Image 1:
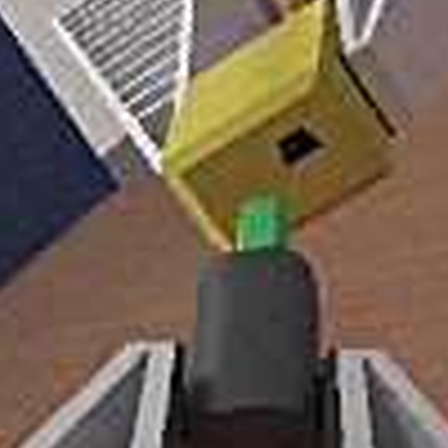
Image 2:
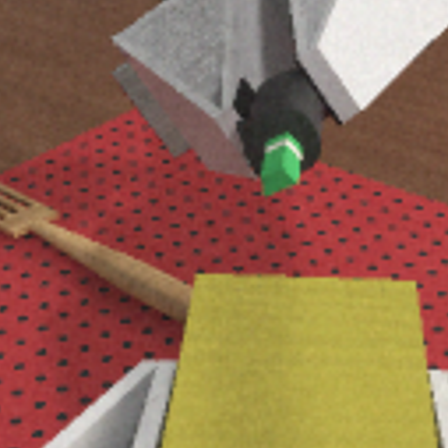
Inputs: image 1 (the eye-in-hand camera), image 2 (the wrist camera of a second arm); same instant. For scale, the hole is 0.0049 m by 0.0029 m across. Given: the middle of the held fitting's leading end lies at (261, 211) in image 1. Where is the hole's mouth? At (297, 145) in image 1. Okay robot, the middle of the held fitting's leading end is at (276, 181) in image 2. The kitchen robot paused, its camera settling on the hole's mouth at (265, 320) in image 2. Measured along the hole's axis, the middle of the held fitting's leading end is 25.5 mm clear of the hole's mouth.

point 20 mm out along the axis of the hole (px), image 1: (287, 218)
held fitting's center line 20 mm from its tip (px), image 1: (257, 331)
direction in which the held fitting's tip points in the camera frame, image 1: [0.01, -0.50, 0.87]
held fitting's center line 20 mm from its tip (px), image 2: (283, 133)
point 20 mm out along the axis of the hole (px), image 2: (273, 230)
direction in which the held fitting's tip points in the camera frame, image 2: [-0.03, 0.40, -0.92]
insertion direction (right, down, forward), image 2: [-0.02, 0.50, -0.87]
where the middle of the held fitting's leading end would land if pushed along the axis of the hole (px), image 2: (266, 289)
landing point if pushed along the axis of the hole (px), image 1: (277, 118)

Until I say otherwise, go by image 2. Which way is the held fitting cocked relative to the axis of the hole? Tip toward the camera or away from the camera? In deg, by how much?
6° toward

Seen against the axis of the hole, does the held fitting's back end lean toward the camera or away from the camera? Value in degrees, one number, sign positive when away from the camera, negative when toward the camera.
6

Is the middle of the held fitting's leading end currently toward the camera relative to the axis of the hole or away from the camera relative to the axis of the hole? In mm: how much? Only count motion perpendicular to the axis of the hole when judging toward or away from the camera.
3.6 mm toward

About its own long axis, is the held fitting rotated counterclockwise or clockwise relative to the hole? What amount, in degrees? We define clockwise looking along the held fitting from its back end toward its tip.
26° clockwise

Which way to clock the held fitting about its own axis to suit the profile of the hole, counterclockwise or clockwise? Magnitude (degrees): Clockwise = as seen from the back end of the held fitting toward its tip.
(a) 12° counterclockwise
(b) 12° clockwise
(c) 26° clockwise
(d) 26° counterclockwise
d

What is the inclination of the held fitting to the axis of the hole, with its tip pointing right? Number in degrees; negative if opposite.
-1
